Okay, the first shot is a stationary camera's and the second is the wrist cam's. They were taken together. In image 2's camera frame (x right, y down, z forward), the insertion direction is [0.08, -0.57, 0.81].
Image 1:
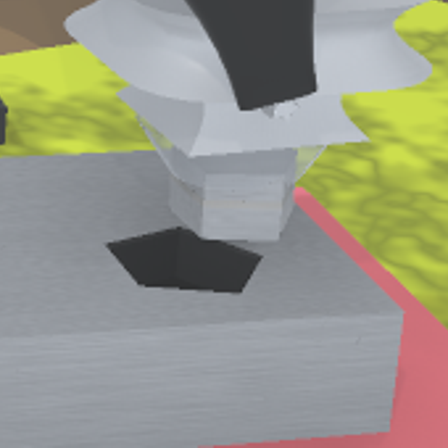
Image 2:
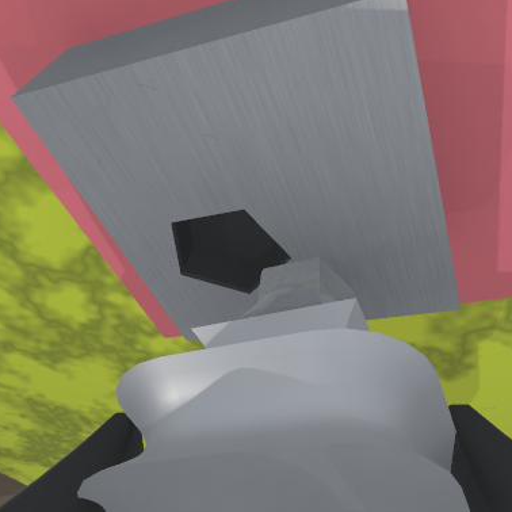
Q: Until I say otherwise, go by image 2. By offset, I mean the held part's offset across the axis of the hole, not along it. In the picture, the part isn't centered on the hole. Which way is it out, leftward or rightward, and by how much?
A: Rightward, 19 mm
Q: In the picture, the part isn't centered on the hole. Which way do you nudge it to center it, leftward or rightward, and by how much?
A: Leftward, 19 mm
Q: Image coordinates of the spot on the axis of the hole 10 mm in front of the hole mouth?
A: [218, 289]
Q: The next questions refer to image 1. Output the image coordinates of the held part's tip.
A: [233, 220]
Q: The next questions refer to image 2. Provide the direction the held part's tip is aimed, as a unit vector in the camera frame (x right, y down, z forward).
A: [0.05, -0.55, 0.83]
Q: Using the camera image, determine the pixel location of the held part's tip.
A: [304, 288]
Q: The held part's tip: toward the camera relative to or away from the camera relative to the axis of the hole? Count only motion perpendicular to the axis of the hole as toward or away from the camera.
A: Away
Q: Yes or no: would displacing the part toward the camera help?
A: Yes
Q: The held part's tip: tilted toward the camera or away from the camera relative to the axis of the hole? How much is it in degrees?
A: Away, 2 deg
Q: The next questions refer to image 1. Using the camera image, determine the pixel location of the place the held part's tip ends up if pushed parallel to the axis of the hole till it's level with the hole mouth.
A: [232, 223]
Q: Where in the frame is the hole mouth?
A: [185, 260]
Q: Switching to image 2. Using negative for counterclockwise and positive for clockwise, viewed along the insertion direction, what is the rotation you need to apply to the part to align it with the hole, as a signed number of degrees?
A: +2°
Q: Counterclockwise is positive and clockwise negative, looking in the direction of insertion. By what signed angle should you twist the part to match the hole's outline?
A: -2°
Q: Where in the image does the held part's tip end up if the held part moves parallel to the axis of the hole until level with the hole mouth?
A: [304, 286]
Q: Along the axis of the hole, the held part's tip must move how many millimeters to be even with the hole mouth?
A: 1 mm
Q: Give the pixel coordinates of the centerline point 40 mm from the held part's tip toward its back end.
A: [296, 484]
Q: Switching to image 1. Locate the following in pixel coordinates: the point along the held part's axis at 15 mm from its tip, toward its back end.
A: [238, 141]
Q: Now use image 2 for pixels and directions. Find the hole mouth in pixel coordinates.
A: [227, 253]
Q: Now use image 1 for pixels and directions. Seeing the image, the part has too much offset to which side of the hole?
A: The right
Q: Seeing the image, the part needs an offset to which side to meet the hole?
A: The left
